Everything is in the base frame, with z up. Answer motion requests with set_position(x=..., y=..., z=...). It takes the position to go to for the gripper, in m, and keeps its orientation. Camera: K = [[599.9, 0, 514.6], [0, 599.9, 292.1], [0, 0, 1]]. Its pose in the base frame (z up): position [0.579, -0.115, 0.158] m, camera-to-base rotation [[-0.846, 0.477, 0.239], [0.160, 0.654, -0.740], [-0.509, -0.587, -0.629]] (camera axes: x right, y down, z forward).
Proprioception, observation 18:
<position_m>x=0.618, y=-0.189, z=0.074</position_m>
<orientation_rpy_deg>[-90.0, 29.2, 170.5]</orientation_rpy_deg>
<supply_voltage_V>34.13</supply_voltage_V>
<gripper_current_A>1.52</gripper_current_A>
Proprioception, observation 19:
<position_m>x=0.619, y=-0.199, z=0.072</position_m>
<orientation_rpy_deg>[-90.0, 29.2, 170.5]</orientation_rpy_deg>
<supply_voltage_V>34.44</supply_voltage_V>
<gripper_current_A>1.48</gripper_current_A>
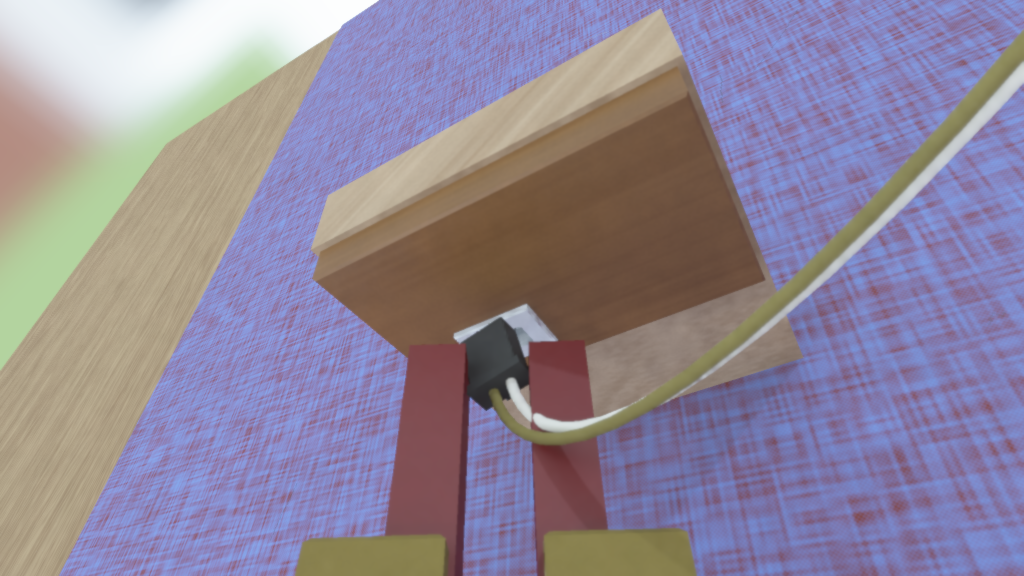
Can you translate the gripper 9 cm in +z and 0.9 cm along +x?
set_position(x=0.628, y=-0.199, z=0.162)
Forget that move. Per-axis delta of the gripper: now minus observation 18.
x=0.001, y=-0.010, z=-0.002
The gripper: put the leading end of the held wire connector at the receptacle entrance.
set_position(x=0.619, y=-0.205, z=0.062)
